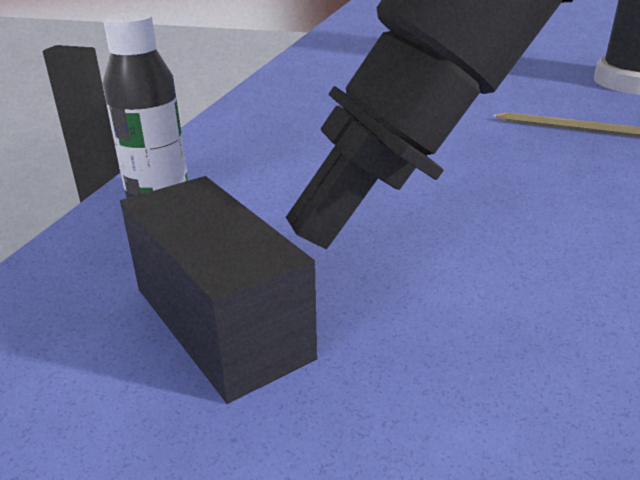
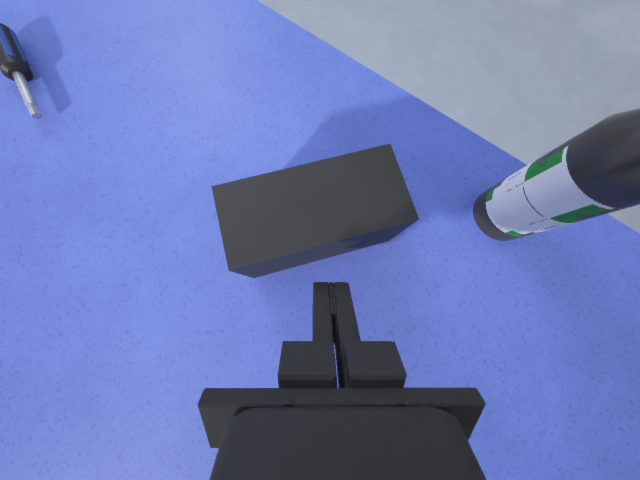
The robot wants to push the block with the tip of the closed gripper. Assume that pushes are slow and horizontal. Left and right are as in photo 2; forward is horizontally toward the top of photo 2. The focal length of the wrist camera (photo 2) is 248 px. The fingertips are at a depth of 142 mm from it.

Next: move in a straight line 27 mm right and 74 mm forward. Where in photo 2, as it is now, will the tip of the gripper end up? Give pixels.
(371, 178)

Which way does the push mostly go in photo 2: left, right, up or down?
up

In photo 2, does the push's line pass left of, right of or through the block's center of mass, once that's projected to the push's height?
Right of it

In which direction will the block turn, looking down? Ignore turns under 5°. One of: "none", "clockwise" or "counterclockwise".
counterclockwise
